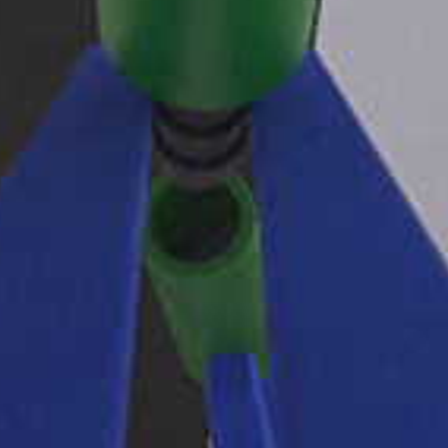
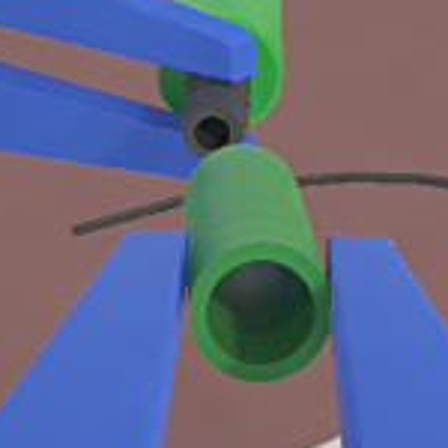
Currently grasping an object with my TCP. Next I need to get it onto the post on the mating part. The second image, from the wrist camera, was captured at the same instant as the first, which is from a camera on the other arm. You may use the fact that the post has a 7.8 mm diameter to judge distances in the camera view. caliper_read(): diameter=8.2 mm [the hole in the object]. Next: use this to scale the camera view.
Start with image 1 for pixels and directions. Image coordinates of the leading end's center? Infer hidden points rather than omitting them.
(195, 218)
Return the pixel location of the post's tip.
(198, 153)
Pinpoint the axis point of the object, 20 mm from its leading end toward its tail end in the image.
(219, 300)
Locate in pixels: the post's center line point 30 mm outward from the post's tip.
(190, 315)
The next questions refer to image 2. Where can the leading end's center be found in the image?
(241, 199)
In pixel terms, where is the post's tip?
(212, 133)
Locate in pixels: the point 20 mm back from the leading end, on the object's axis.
(252, 266)
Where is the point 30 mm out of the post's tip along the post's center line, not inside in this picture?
(198, 259)
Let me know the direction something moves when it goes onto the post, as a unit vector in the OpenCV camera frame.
[0.00, -0.28, 0.96]
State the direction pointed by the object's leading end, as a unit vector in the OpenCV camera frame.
[-0.07, -0.14, 0.99]
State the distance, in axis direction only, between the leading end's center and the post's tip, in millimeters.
17.6 mm
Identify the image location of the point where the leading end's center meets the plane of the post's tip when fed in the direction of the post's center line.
(244, 132)
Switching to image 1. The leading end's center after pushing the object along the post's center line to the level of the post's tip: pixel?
(200, 115)
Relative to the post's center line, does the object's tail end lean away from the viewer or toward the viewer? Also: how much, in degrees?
away, 4°
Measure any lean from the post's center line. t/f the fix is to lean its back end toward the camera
true
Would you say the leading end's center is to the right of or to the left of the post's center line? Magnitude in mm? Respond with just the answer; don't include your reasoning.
0.0 mm
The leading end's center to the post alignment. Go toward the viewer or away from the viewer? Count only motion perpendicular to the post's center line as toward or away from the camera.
toward
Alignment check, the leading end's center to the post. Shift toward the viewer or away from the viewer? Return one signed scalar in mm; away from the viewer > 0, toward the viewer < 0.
-3.5
